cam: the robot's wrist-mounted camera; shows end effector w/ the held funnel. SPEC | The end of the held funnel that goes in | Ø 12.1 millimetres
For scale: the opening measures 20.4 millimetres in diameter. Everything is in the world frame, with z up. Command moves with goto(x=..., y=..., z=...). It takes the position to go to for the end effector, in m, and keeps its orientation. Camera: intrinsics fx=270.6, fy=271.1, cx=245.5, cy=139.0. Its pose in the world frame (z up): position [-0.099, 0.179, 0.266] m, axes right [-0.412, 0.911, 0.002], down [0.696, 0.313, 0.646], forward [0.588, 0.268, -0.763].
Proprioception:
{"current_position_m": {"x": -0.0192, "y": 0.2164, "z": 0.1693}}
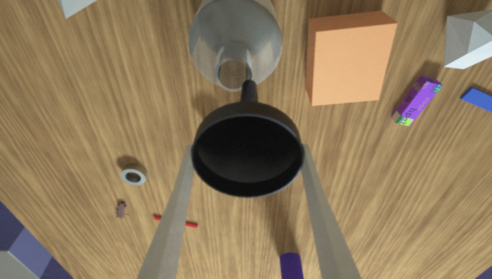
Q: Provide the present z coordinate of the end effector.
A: 0.1693 m

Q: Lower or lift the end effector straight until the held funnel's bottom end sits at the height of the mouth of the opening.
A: goto(x=-0.0192, y=0.2164, z=0.1689)
